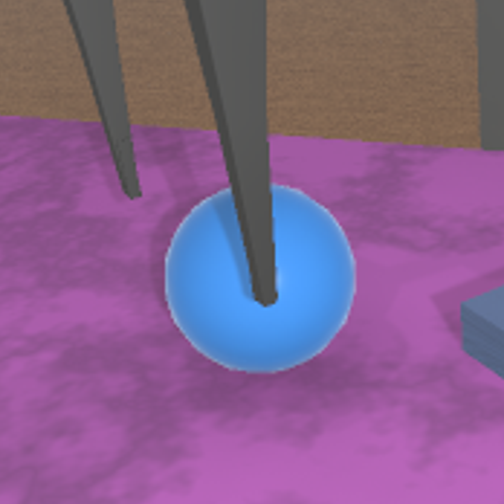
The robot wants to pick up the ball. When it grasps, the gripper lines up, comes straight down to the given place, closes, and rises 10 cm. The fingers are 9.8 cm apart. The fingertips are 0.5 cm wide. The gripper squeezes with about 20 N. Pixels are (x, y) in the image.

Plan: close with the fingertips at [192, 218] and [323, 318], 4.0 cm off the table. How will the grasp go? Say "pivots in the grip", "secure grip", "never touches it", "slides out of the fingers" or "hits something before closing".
secure grip
